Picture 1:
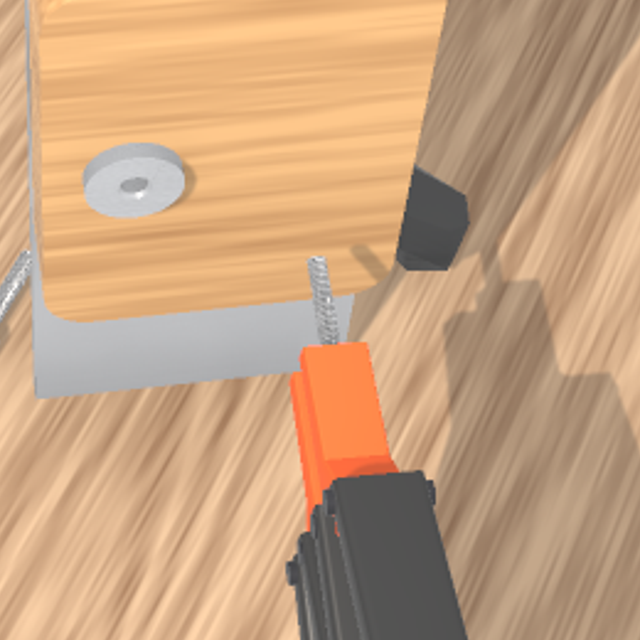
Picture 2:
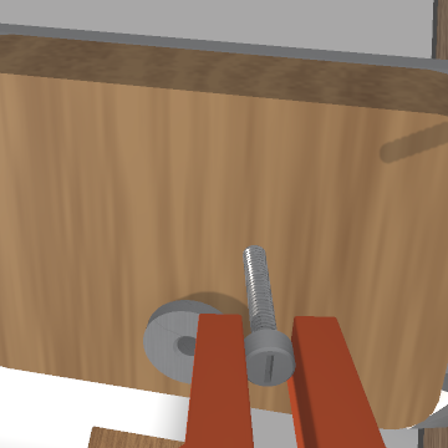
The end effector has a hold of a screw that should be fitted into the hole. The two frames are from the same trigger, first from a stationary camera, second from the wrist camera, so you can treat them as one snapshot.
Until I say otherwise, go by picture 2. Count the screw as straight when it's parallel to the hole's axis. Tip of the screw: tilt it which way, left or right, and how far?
12° to the right
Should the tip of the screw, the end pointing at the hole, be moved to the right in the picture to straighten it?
Yes
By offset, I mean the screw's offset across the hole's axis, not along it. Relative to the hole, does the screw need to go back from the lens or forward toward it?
Back from the lens, 36.6 mm.
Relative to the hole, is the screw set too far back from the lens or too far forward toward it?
Too far forward toward the lens, 36.6 mm.
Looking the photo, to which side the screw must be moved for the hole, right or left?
Left
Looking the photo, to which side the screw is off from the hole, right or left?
Right
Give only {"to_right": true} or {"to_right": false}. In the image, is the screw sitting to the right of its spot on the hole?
{"to_right": true}
